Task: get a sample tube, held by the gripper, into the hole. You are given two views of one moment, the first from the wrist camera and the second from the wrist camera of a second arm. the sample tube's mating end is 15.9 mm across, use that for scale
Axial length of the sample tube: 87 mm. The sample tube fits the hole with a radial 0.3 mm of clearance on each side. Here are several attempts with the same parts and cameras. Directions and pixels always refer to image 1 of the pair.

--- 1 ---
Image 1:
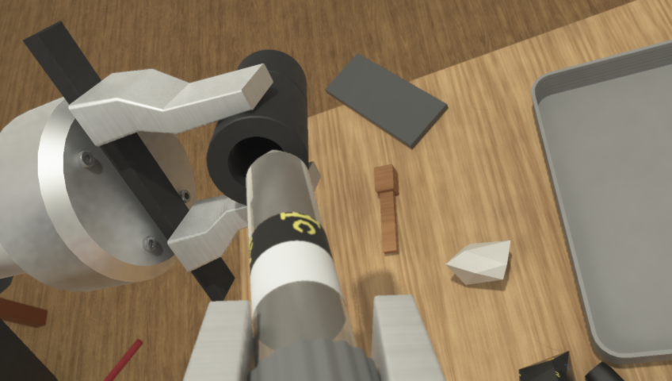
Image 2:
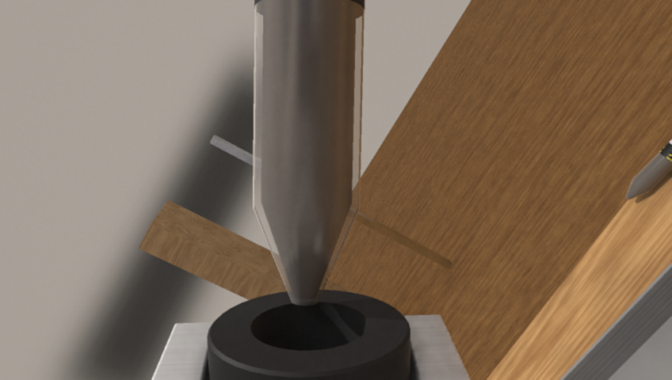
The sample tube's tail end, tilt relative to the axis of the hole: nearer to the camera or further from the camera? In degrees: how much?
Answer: nearer, 2°
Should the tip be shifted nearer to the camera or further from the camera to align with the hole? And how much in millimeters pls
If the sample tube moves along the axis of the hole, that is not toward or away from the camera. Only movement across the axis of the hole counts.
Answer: further, 3.5 mm
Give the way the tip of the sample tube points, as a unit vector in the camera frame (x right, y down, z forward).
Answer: [-0.17, -0.48, 0.86]

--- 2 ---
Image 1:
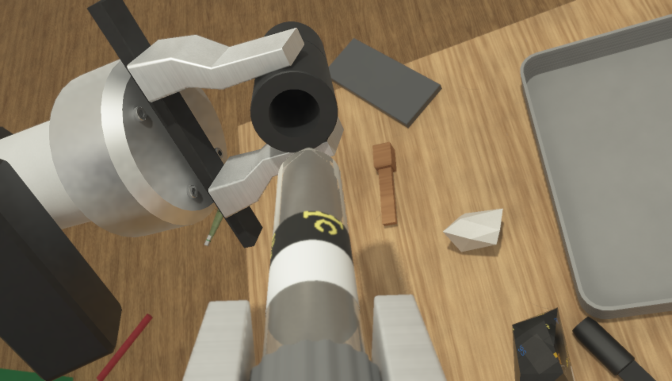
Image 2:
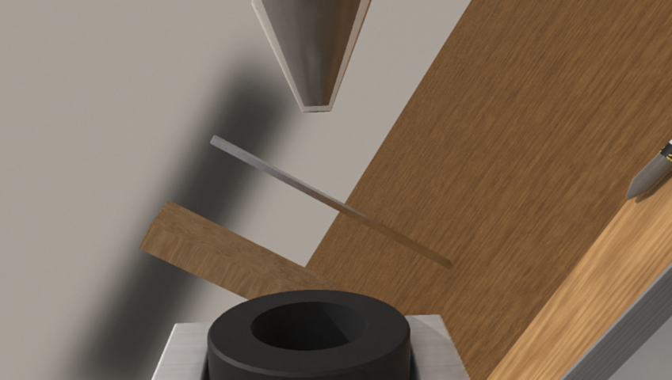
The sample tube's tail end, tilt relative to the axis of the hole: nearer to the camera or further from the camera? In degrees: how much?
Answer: nearer, 1°
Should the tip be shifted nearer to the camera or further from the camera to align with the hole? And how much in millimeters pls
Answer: nearer, 0.3 mm
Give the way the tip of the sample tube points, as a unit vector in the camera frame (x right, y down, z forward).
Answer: [-0.06, -0.49, 0.87]
